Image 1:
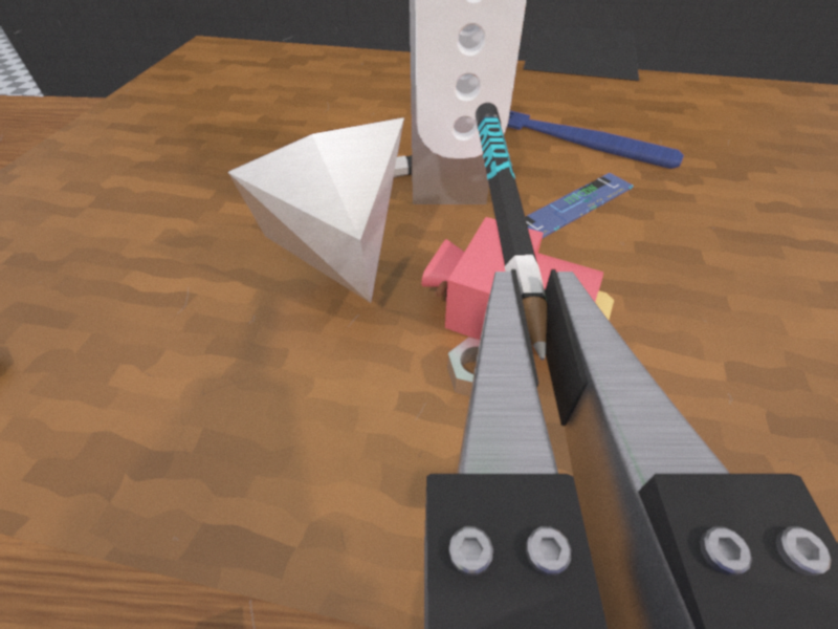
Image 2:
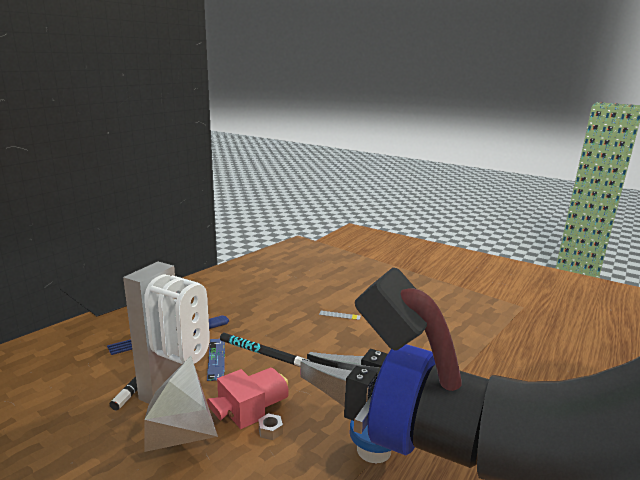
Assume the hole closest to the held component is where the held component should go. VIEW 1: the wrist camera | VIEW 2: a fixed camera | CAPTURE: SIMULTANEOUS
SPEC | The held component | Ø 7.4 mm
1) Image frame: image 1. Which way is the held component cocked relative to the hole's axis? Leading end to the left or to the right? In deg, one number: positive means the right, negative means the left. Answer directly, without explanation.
-1
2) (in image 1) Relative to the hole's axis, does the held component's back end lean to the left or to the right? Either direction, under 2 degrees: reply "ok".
ok
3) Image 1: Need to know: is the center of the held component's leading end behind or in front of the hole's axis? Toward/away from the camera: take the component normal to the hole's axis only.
In front
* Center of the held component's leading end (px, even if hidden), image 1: [486, 112]
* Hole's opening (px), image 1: [467, 87]
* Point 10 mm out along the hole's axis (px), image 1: [469, 99]
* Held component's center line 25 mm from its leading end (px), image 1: [495, 153]
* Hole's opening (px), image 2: [196, 333]
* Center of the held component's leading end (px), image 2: [221, 336]
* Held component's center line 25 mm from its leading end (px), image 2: [246, 344]
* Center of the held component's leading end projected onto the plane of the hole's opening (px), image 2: [199, 329]
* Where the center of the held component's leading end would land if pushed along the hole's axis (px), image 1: [479, 81]
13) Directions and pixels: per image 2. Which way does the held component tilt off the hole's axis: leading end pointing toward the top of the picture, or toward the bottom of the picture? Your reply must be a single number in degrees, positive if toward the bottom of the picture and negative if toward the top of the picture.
0
